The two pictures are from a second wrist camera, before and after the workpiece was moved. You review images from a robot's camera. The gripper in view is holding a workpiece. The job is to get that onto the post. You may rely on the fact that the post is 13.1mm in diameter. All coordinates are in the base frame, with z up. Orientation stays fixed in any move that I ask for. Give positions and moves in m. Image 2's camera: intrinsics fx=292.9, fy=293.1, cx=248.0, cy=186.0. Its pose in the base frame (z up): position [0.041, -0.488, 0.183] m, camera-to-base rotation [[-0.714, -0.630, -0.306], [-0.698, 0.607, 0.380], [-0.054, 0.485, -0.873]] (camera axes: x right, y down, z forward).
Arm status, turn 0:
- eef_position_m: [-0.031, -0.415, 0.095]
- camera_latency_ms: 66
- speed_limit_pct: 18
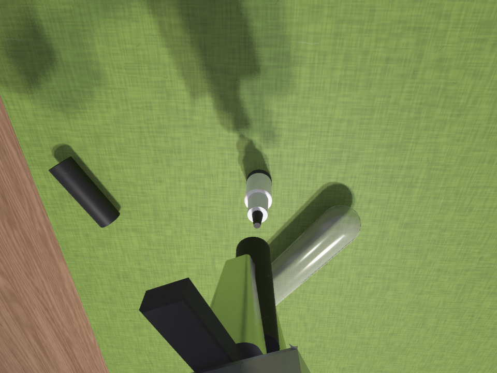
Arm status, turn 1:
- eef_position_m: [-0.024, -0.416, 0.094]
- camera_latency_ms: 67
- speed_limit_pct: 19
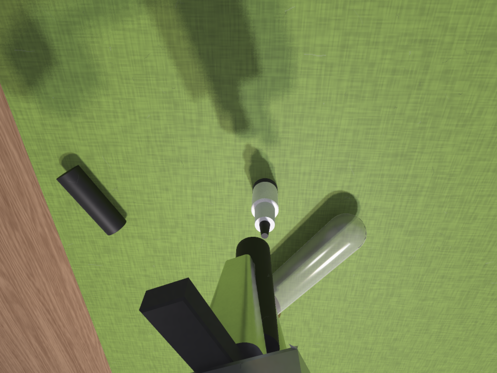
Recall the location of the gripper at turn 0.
[-0.031, -0.415, 0.095]

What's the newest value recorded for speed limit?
19%

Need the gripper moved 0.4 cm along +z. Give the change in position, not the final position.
[0.000, 0.000, 0.004]
